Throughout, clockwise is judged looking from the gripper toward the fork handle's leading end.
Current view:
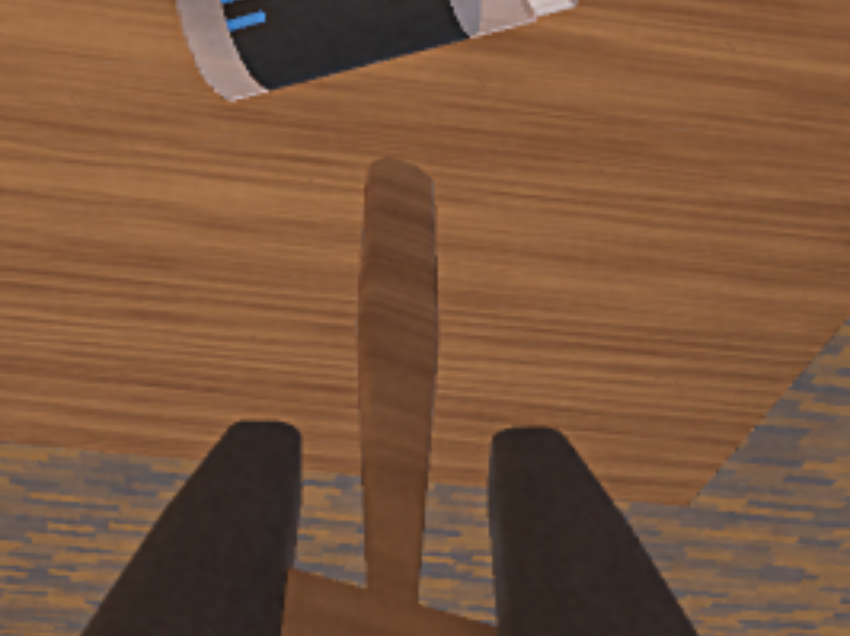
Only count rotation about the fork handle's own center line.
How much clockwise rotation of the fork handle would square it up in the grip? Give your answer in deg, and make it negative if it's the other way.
-18
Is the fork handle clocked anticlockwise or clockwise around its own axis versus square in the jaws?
Clockwise
